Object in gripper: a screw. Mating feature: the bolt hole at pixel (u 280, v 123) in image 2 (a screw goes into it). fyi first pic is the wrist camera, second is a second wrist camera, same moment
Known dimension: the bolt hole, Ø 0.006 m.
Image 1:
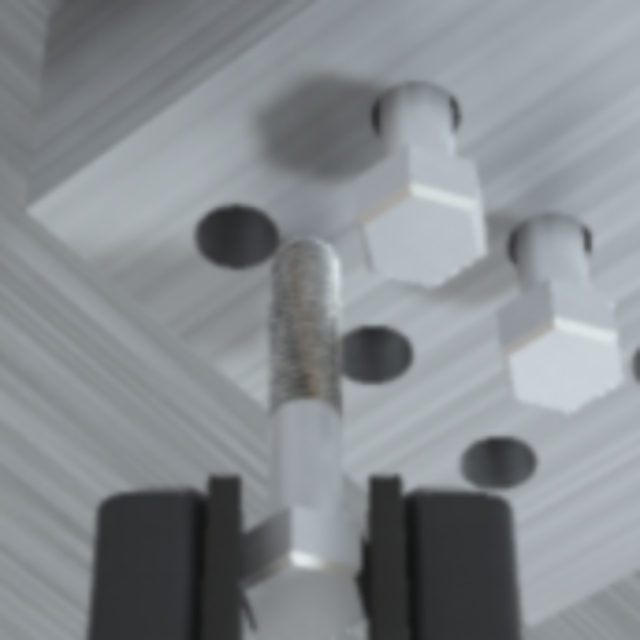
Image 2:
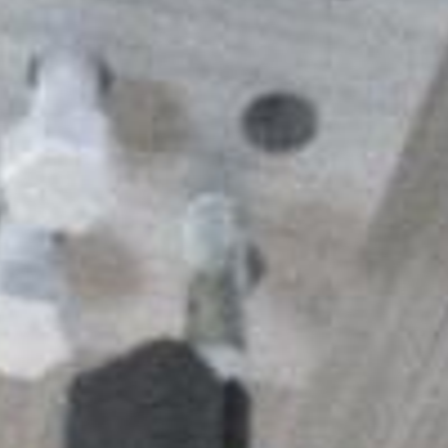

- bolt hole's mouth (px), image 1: x=373, y=355
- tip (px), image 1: x=305, y=262
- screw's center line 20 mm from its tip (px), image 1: x=305, y=460
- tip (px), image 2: x=217, y=217
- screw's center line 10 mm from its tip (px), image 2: x=216, y=305
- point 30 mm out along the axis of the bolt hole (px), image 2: x=288, y=408
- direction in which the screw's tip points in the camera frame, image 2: [0.00, -0.71, 0.70]
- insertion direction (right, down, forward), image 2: [0.00, -0.71, 0.70]
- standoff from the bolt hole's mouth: 0 mm
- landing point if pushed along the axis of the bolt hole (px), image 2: x=217, y=216
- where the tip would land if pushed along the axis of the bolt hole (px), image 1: x=305, y=261
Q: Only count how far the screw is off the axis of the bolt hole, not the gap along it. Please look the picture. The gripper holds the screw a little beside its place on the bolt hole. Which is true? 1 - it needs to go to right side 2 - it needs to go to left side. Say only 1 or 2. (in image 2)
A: 1
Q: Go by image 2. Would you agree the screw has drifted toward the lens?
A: No
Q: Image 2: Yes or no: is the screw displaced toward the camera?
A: No
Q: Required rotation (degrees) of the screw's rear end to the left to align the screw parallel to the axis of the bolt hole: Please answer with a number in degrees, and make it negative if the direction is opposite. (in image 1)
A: 0
